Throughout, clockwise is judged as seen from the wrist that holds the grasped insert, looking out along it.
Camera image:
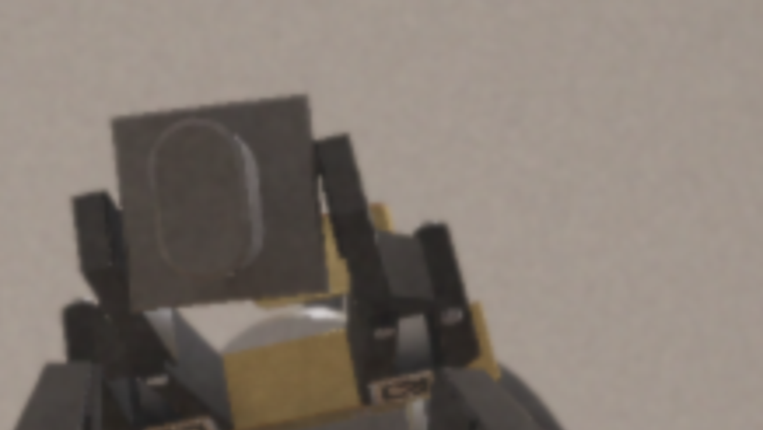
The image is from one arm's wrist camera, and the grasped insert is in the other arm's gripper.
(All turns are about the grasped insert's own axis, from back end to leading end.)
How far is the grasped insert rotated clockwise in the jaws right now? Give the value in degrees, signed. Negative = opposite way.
-7
